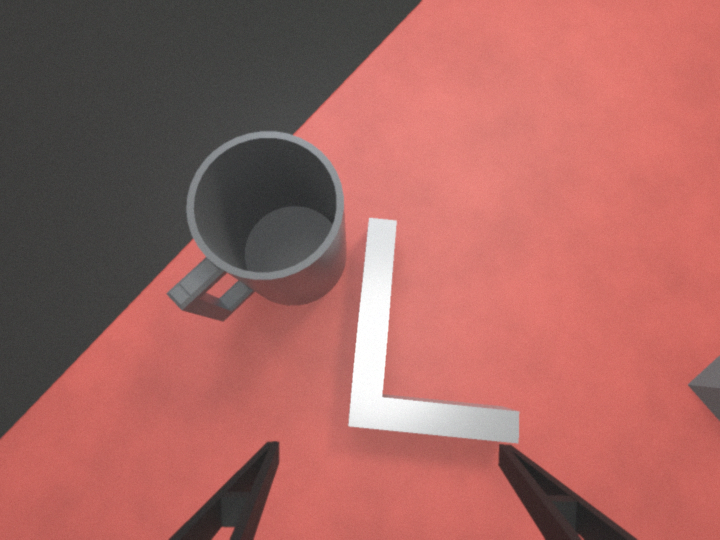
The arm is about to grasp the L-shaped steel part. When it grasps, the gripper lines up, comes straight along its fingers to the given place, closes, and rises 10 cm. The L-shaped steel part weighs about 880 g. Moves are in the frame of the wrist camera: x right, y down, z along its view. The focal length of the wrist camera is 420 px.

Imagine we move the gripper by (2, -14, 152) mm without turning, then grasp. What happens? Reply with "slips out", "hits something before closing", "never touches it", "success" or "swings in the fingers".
success

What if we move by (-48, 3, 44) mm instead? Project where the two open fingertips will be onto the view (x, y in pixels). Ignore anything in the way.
(185, 413) and (351, 415)

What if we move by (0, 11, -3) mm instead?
(277, 490) and (501, 492)

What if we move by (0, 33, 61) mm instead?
(304, 466) and (455, 468)

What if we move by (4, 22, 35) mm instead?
(306, 467) and (479, 469)

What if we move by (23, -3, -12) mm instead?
(350, 459) and (590, 462)

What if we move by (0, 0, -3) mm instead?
(277, 456) and (502, 459)

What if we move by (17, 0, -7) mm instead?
(330, 461) and (560, 464)
